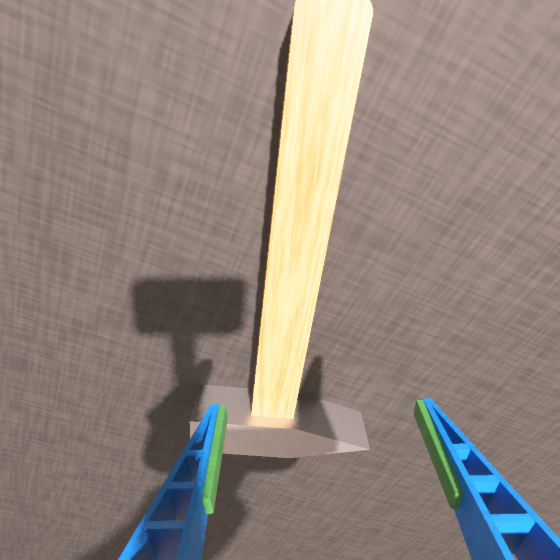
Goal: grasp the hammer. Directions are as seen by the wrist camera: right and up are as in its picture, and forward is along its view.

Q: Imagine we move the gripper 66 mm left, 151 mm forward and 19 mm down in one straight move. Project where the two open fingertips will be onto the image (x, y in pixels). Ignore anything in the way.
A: [170, 362] and [253, 360]

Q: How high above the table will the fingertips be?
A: -24 mm

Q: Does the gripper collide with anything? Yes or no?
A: Yes
